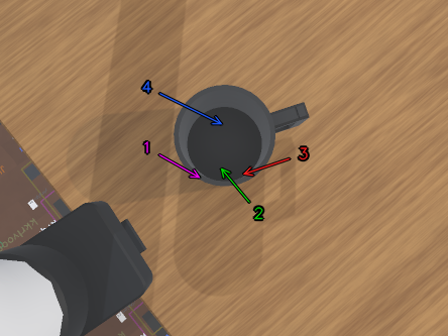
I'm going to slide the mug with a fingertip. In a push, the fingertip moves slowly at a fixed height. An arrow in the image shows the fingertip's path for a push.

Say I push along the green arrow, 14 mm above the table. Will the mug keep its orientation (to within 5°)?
No.

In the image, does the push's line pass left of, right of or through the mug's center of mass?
Left of it

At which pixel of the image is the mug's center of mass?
(232, 138)

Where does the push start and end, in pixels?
From (249, 202) to (221, 168)
